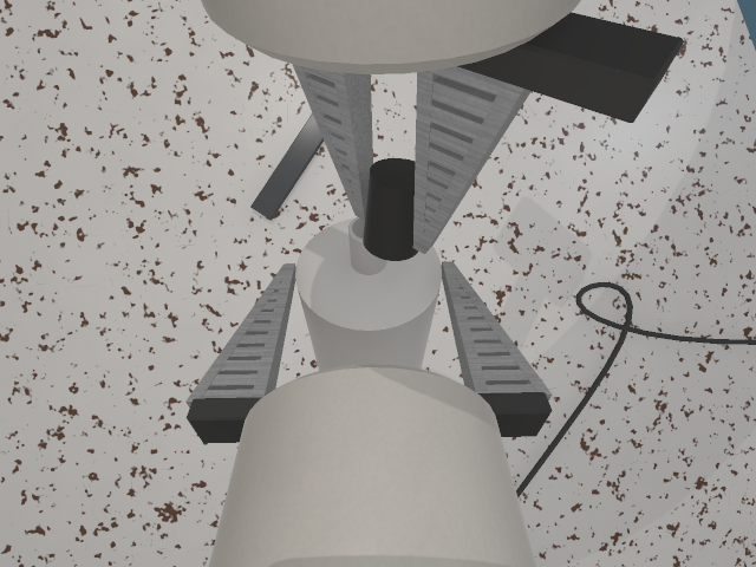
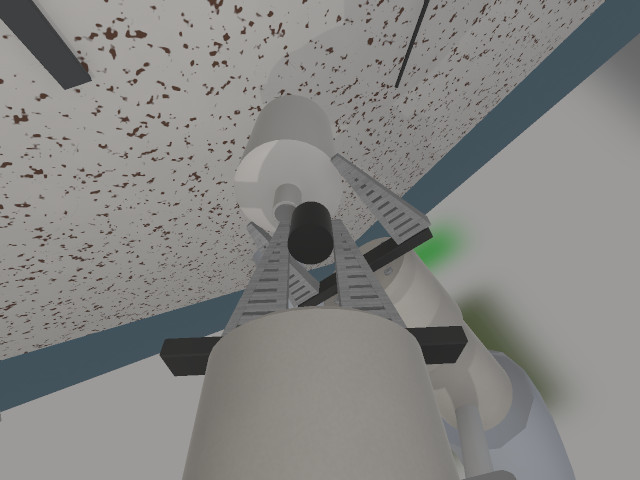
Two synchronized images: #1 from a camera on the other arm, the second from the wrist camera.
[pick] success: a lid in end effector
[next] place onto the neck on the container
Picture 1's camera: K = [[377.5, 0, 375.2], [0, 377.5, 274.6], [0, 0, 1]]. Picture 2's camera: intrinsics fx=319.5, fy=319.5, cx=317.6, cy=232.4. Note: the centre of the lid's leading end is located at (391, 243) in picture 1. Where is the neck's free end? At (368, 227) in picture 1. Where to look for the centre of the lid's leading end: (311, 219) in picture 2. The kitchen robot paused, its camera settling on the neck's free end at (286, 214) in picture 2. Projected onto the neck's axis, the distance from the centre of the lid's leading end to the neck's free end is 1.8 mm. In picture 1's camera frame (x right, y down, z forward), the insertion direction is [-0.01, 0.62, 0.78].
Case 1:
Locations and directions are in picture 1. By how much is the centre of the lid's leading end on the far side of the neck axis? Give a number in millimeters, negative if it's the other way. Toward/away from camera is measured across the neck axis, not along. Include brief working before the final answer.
Picture 1: leading end at (391, 243), neck at (368, 227)
Picture 2: leading end at (311, 219), neck at (286, 214)
Let g be the gap along the axis, d the offset away from picture 1's camera, and s the offset to the right in picture 1
s ≈ 7.8 mm
In picture 1 it looks -5.1 mm out along the axis: 0.72 g + 0.7 d - 0.03 s = -5.1
In picture 2 it looks 1.5 mm out along the axis: 0.55 g - 0.59 d - 0.59 s = 1.5
Solving: g = 1.7 mm, d = -8.7 mm
Answer: -8.7
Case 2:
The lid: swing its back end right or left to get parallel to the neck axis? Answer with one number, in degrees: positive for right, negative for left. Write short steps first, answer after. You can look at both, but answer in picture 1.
Leading end at (391, 243)
20 mm back along its center line: (400, 188)
If it were straight, that would be at (394, 194)
The difference has a component of 6.4 px right
At about 3.5 px/mm, that's 6.4 / 3.5 = 1.8 mm
Its back end leans asin(1.8 / 20) = 5° that way, so its leading end points left
Answer: -5
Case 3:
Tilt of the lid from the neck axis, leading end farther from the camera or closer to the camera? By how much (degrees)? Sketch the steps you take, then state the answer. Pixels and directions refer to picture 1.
If it were straight, the lid would be seen about 44° from end-on
It's seen about 53° from end-on
Its back end leans 53 - 44 = 9° farther from the camera, so its leading end points closer to the camera
Answer: 9 degrees closer
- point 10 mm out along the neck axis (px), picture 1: (368, 205)
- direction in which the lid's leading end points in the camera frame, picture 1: [-0.10, 0.73, 0.67]
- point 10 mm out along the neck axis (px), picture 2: (285, 226)
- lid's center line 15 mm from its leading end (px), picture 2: (310, 233)
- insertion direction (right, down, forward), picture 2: [-0.03, -0.60, 0.80]
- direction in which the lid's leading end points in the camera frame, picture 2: [-0.01, -0.45, 0.89]
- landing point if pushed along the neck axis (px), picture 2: (311, 217)
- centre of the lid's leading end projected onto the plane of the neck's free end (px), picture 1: (391, 246)
